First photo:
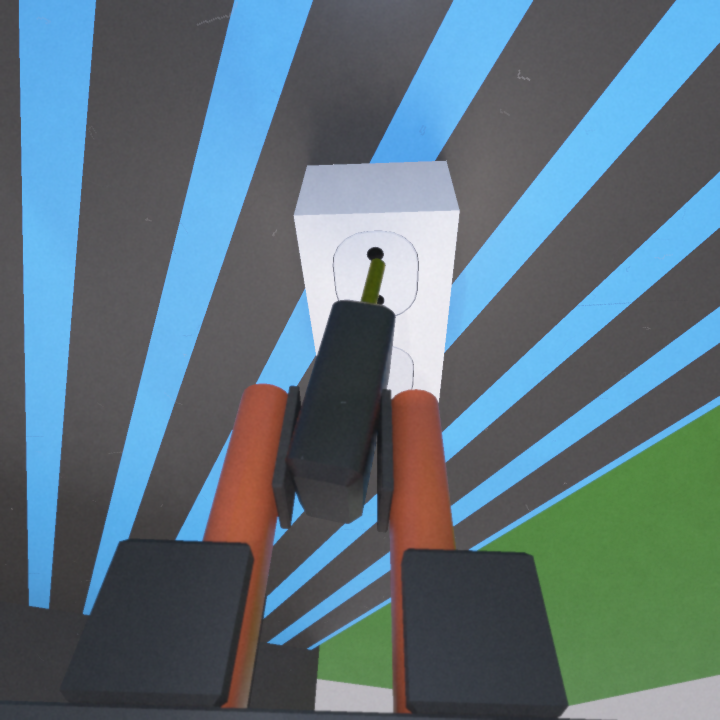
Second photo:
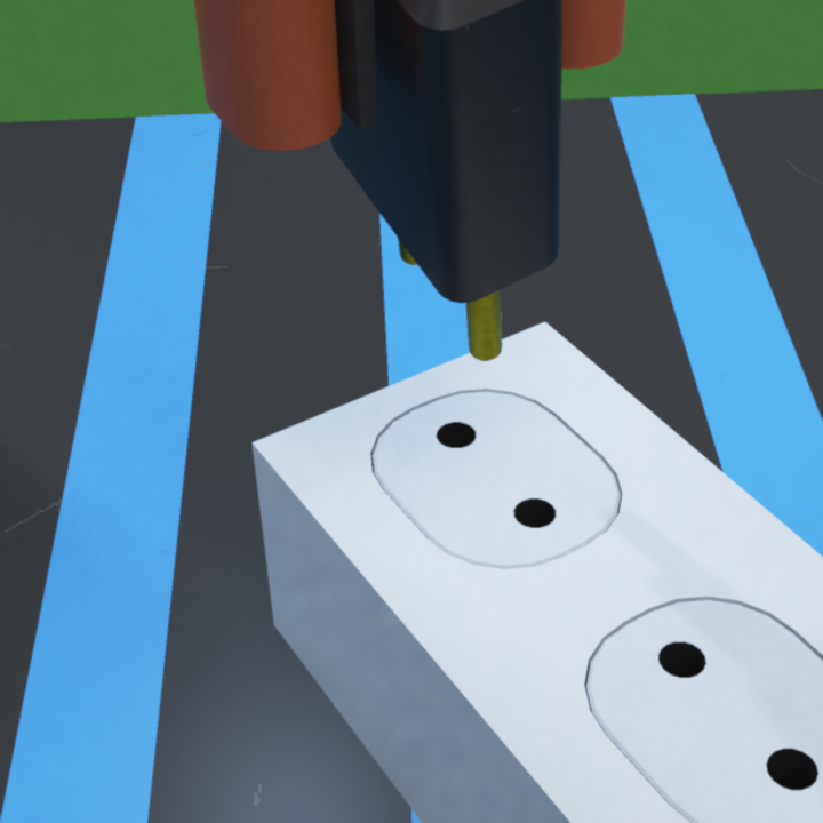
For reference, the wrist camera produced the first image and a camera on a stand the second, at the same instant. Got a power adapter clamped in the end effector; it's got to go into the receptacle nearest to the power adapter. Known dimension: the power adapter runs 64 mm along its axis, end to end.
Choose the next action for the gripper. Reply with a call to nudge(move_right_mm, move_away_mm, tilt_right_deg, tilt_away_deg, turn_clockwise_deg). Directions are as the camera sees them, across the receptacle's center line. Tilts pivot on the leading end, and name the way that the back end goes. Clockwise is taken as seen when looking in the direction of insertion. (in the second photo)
nudge(6.1, -10.3, 2, 15, -4)
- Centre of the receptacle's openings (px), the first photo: (376,278)
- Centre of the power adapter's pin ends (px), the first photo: (377,286)
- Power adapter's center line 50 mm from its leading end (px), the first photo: (339,442)
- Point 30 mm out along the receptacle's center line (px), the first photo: (375,336)
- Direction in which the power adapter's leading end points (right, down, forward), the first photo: [0.19, -0.82, 0.54]
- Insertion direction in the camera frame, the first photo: [0.02, -0.70, 0.71]
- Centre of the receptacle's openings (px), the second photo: (494,472)
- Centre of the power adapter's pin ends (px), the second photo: (449,301)
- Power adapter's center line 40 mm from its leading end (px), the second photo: (431,76)
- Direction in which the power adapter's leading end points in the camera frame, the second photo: [0.07, 0.57, 0.82]
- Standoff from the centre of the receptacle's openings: 21.6 mm
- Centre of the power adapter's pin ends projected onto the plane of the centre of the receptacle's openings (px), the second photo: (450,423)
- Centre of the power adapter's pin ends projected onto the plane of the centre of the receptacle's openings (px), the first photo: (377,247)
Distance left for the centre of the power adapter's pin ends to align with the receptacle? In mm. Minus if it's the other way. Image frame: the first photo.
0.3
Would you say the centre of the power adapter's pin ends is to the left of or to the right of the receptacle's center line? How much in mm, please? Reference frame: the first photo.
Right, 0.3 mm
